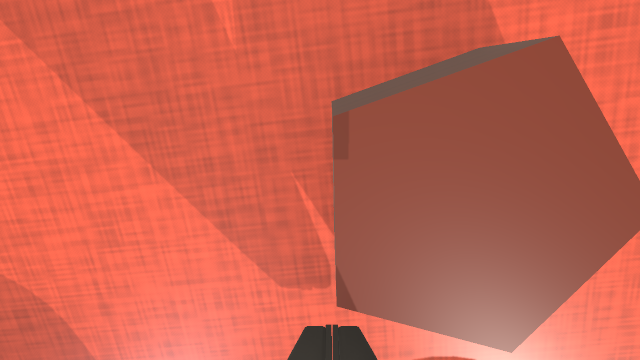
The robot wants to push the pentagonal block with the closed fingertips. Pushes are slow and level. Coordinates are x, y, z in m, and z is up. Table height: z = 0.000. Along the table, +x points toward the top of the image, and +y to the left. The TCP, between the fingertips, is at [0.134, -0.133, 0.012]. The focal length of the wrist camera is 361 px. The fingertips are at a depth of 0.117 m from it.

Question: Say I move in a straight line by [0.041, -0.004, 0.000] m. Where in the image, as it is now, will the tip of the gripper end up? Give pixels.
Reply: [347, 219]

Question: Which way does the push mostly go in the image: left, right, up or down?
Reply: up

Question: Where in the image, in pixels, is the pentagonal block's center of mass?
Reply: [449, 189]

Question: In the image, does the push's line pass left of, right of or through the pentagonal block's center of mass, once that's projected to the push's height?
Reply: Left of it

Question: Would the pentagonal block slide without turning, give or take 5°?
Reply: No
